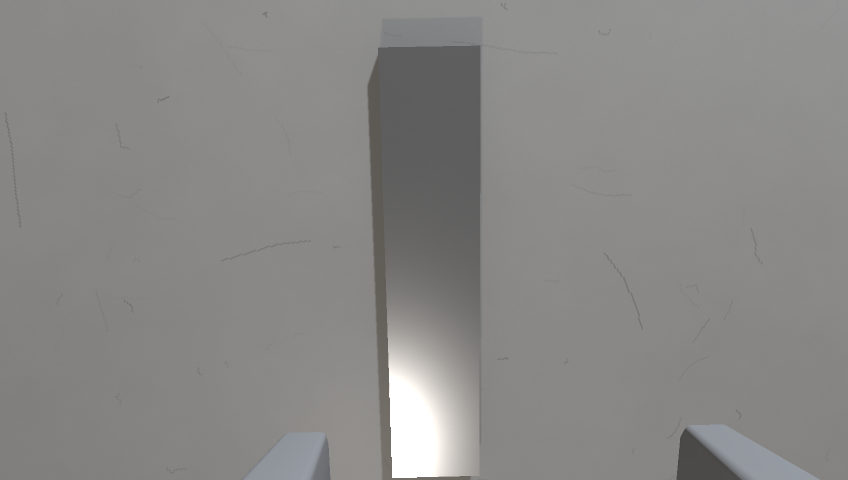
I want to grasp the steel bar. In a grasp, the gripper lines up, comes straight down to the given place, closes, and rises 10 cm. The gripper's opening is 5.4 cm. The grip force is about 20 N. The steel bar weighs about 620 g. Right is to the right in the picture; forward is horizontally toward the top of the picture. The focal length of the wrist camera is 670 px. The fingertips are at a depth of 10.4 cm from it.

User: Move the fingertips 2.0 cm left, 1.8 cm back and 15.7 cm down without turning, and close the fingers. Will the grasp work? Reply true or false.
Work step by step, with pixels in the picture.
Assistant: Open fingertips: [330, 279] and [469, 277]
Their height above the table: 0.8 cm
Way in: a finger hits the steel bar at [472, 297].
Answer: false

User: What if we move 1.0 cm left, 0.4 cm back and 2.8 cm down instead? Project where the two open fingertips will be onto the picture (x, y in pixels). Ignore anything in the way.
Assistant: [298, 411] and [571, 406]
